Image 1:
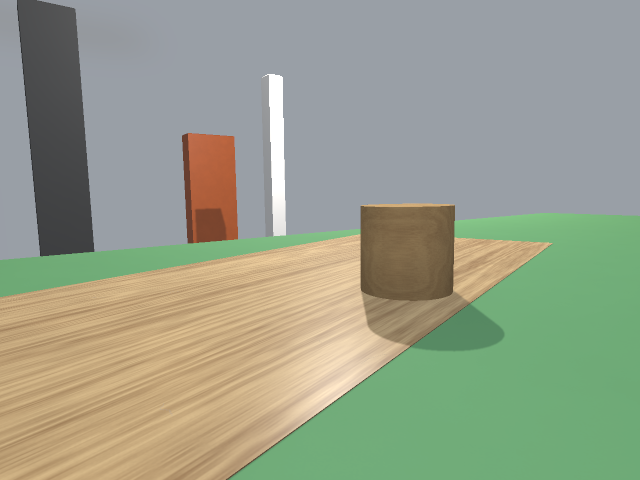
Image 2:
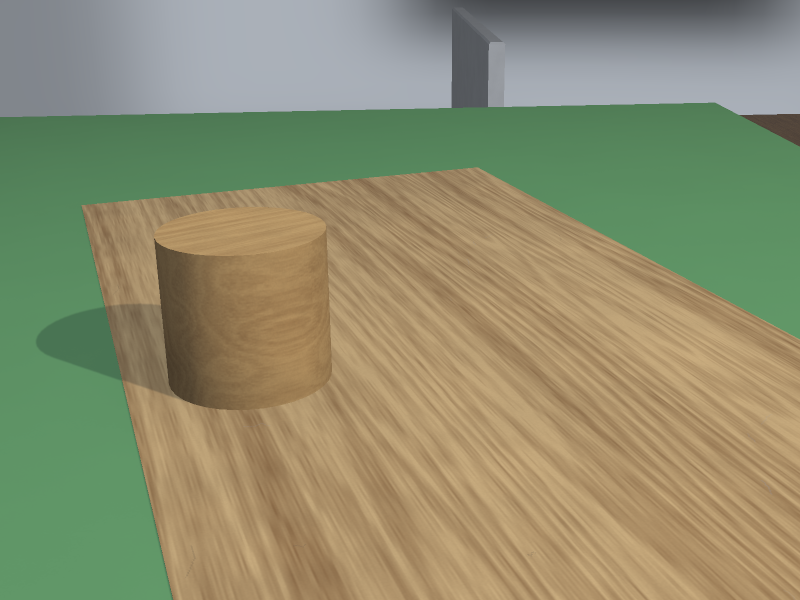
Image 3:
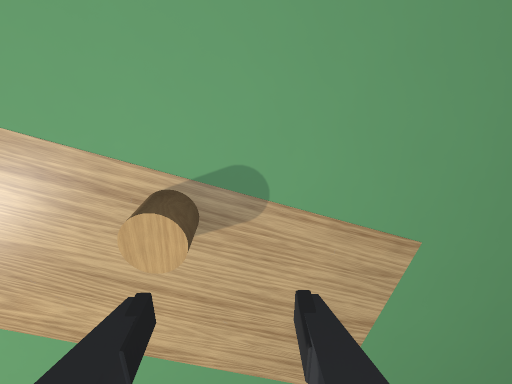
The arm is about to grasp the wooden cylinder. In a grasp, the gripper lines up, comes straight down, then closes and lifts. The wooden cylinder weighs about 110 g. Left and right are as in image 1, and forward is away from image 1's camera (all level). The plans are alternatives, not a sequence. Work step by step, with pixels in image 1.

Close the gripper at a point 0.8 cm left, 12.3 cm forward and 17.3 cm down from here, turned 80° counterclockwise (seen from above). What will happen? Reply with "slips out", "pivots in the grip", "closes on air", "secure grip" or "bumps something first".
Open fingertips: [389, 251] and [457, 255]
Their height above the table: 2.1 cm
Way in: clear.
The fingers overlap it by 3.8 cm from their tips.
They meet a corner or a slope.
That's too steep for friction to hold.
Answer: slips out

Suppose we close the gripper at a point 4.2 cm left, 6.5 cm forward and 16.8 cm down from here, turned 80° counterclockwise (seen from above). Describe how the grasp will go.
Open fingertips: [351, 256] and [431, 261]
Their height above the table: 2.7 cm
Way in: clear.
The fingers overlap it by 3.3 cm from their tips.
They meet a corner or a slope.
That's too steep for friction to hold.
Answer: It slips out as the fingers close.
